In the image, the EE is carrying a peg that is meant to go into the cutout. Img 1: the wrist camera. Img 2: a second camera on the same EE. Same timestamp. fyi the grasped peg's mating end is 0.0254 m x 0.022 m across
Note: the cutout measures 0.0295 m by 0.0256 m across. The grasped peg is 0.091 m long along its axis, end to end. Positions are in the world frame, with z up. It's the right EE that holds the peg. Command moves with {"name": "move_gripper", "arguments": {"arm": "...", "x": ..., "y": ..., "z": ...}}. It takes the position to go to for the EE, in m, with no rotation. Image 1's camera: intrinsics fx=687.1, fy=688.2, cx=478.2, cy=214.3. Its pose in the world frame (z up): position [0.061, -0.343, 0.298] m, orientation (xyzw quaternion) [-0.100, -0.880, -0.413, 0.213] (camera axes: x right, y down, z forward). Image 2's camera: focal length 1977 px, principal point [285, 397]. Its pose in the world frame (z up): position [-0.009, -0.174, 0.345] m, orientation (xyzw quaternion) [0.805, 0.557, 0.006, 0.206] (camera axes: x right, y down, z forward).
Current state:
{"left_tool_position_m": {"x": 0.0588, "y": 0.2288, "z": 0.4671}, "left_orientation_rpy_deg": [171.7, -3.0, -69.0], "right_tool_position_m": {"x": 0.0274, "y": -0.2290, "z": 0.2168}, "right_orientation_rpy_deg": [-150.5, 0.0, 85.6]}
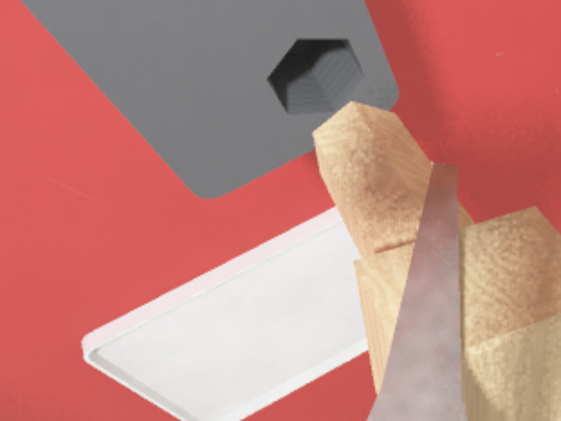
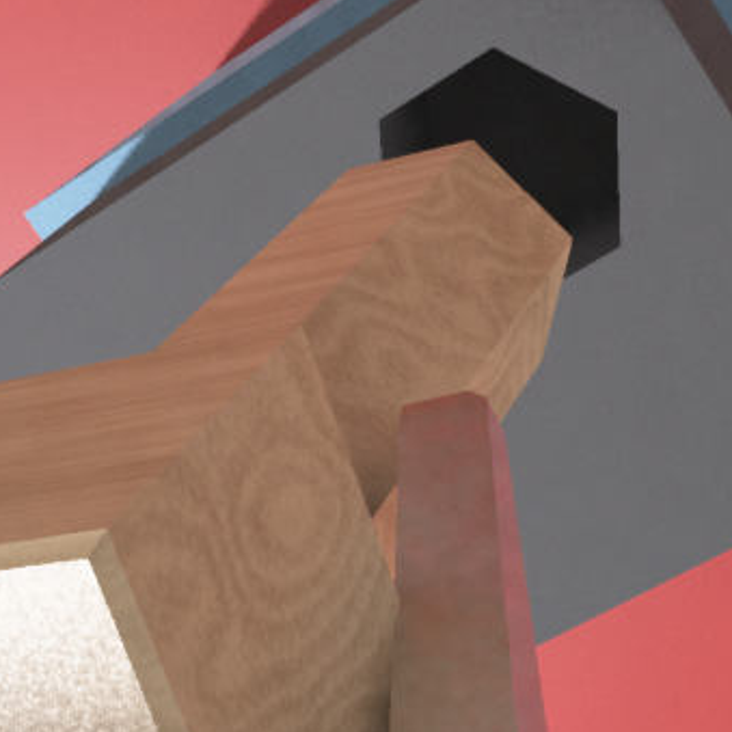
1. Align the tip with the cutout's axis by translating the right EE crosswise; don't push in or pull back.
{"name": "move_gripper", "arguments": {"arm": "right", "x": 0.0279, "y": -0.2280, "z": 0.2168}}

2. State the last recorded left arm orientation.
[171.7, -3.0, -69.0]
